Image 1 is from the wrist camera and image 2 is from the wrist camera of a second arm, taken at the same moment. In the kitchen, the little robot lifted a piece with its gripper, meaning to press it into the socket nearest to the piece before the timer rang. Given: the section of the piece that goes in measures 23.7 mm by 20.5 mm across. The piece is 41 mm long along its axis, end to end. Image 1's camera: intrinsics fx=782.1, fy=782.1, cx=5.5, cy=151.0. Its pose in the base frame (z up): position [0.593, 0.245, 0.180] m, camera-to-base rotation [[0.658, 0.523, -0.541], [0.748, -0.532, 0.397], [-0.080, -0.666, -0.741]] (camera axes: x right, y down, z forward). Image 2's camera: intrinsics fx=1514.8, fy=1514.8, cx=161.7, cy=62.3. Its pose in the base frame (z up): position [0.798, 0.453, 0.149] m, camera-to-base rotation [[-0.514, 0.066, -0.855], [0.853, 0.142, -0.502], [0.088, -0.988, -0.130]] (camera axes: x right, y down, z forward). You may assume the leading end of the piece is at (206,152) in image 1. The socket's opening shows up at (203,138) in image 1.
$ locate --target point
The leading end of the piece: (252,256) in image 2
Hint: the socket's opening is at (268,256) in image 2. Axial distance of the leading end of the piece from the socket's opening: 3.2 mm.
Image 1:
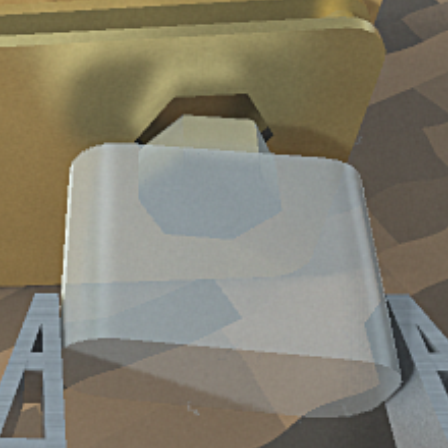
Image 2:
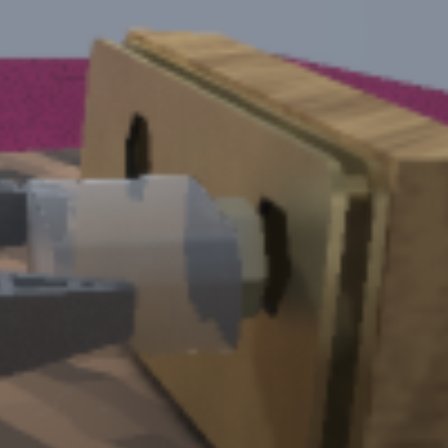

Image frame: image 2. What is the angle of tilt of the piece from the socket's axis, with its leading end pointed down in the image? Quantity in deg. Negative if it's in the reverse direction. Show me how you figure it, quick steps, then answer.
Leading end at (252,256)
30 mm back along its center line: (98,264)
If it were straight, that would be at (102,255)
The difference has a component of 8.9 px down in the image
At about 5.36 px/mm, that's 8.9 / 5.36 = 1.7 mm
Its rear end leans asin(1.7 / 30) = 3° that way, so its leading end points up in the image
Answer: -3
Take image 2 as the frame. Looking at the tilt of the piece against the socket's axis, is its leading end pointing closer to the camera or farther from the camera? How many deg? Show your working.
If it were straight, the piece would be seen about 69° from end-on
It's seen about 76° from end-on
Its rear end leans 76 - 69 = 7° farther from the camera, so its leading end points closer to the camera
Answer: closer, 7 deg
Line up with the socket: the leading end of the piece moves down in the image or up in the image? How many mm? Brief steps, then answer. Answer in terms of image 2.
Leading end at (252,256), socket at (268,256)
Gap along the axis ≈ 3.2 mm
Pushed straight in, it lands at (268,256)
Its miss has a component of 0.9 px down in the image
Scale that way ≈ 5.21 px/mm
Offset = 0.9 / 5.21 = 0.2 mm
Answer: up, 0.2 mm
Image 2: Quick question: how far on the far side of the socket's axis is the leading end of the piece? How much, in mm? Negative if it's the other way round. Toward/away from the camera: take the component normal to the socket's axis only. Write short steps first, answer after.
Image 2: leading end at (252,256), socket at (268,256)
Image 1: leading end at (206,152), socket at (203,138)
Let g be the gap along the axis, d the offset away from image 2's camera, and s the offset downward in image 2
s ≈ 0.2 mm
In image 2 it looks 3.0 mm out along the axis: 0.93 g + 0.37 d = 3.0
In image 1 it looks 0.0 mm across the axis (right is positive): -1.0 d + 0.03 s = 0.0
Solving: g = 3.2 mm, d = 0.0 mm
Answer: 0.0
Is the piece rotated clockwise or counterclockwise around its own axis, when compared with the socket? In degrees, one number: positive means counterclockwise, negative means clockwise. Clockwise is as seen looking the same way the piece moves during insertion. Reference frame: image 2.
-4
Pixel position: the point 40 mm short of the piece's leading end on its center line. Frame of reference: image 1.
(219,372)
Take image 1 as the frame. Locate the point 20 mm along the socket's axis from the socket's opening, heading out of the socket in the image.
(223,229)
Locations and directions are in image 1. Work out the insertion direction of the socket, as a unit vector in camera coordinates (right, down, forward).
[0.01, -0.74, 0.67]
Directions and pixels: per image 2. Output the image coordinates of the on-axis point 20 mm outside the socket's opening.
(169,255)
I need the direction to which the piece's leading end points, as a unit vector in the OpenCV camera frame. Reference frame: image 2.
[0.98, -0.02, 0.19]
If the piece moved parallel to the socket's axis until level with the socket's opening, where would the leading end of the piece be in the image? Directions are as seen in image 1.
(203,139)
